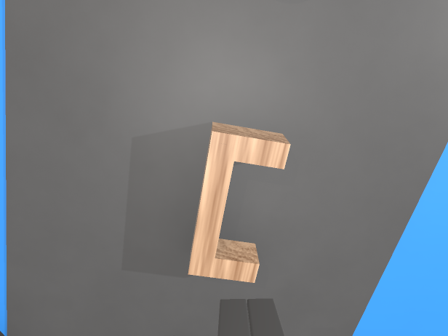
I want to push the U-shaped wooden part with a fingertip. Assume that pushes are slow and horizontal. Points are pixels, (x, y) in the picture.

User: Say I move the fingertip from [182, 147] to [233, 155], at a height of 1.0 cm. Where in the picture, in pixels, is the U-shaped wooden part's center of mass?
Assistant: [224, 204]

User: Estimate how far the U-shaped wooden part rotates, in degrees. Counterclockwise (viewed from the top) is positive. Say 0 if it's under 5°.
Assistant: -22
